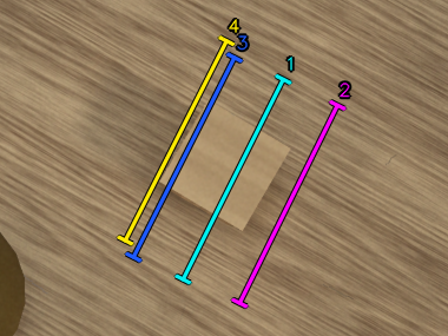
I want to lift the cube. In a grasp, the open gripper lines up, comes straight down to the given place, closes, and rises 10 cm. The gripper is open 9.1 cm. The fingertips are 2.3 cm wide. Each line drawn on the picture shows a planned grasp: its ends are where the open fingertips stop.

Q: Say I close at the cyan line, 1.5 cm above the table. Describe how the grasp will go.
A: It's held firmly, and lifts cleanly.
